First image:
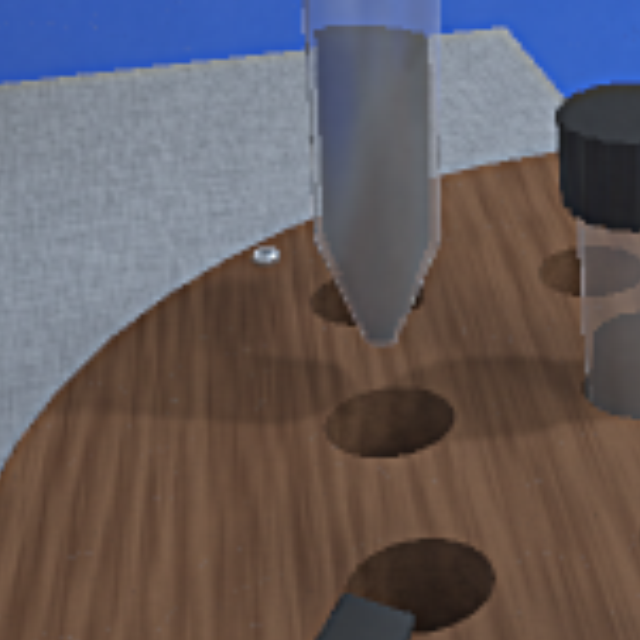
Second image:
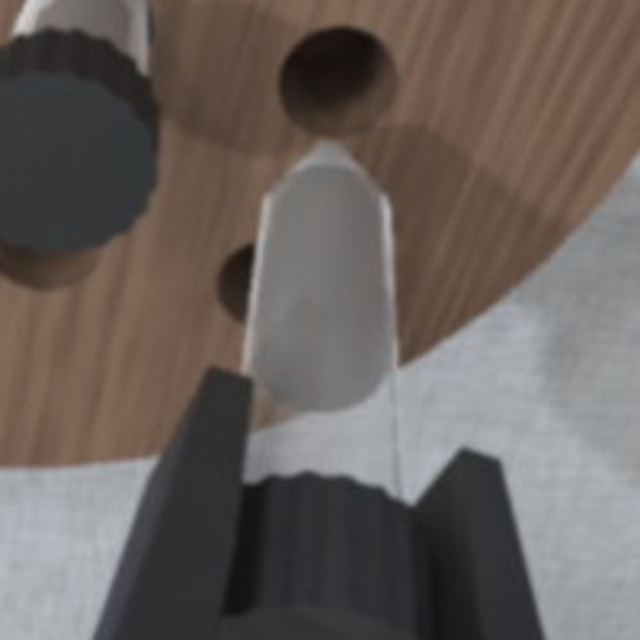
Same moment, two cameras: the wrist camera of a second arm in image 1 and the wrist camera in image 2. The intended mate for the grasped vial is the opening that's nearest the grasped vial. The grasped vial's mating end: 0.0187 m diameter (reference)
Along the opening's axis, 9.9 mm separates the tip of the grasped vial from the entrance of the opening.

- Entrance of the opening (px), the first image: (390, 421)
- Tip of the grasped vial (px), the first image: (380, 341)
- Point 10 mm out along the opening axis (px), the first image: (382, 367)
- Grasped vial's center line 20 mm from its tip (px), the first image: (377, 218)
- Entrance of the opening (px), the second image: (338, 84)
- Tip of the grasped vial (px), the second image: (328, 153)
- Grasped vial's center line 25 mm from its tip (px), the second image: (324, 252)
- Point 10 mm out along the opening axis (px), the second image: (347, 109)
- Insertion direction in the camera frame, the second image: [-0.12, -0.52, 0.85]
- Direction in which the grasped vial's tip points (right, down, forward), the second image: [0.03, -0.61, 0.79]
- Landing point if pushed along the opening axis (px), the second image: (321, 127)
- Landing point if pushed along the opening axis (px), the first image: (388, 393)

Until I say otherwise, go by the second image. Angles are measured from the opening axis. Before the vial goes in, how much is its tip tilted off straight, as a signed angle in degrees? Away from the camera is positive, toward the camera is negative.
-3°

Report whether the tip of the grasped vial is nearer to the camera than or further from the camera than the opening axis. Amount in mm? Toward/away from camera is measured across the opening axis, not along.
Further, 6.5 mm

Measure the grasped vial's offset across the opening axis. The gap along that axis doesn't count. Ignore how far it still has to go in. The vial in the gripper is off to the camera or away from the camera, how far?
Away from the camera, 6.5 mm.

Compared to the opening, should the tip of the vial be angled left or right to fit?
Left.

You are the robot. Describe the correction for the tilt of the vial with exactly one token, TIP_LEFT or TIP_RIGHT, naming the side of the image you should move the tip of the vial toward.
TIP_LEFT

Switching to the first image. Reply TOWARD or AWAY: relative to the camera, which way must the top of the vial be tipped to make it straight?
TOWARD

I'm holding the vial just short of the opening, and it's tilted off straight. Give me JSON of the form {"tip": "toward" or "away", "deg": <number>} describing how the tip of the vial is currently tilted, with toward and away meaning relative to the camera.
{"tip": "toward", "deg": 9}
